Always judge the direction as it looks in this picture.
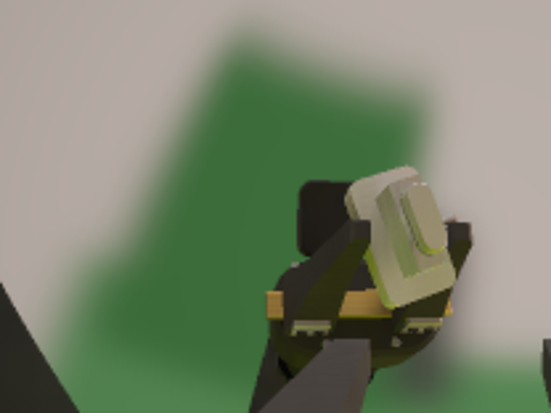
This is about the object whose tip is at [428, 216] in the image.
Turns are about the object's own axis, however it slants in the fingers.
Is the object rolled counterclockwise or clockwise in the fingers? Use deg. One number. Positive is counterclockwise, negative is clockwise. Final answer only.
+19
